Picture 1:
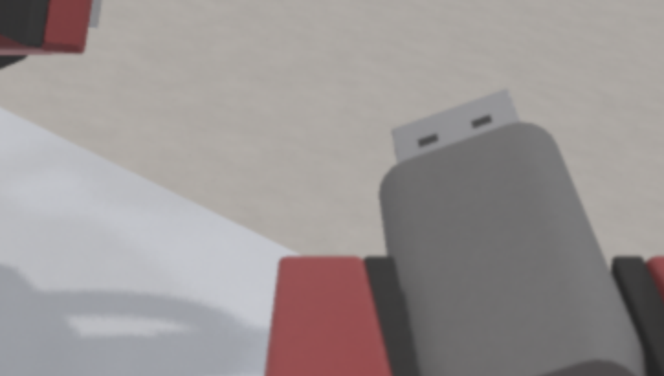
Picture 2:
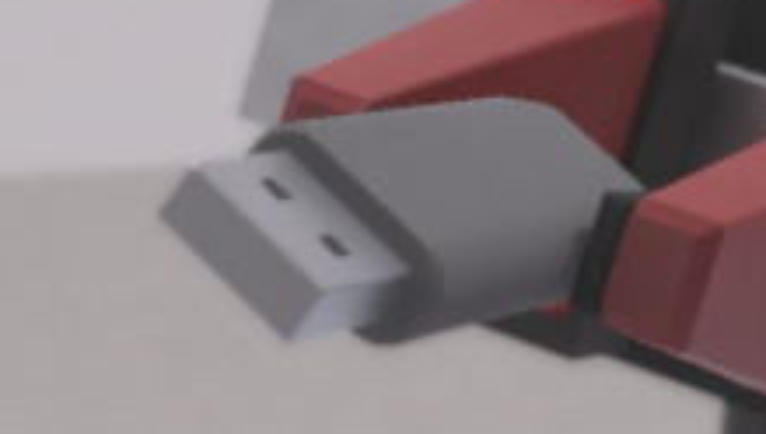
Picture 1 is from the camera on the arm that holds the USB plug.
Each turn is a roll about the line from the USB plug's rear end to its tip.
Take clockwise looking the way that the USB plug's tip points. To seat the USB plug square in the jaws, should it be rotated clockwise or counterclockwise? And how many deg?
Clockwise, 22 degrees

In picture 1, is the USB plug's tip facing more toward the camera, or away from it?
Away

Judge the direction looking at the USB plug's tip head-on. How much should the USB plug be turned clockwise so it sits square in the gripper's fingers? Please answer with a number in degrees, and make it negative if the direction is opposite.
-22

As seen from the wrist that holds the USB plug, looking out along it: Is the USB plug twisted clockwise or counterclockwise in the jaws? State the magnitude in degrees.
Counterclockwise, 22 degrees

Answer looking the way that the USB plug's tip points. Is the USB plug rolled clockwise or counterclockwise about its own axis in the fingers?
Counterclockwise
